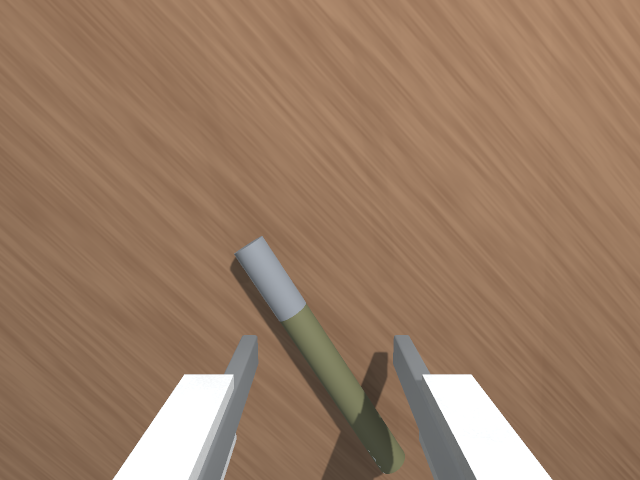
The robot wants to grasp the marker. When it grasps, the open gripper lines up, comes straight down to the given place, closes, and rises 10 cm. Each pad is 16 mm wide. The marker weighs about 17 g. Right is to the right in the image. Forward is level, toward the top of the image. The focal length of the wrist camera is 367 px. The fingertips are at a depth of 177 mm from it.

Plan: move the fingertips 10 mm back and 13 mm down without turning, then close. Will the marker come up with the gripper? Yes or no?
Yes

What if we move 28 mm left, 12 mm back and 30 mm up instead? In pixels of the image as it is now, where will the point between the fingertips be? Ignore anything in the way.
(259, 410)

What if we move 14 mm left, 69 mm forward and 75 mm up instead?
(274, 228)
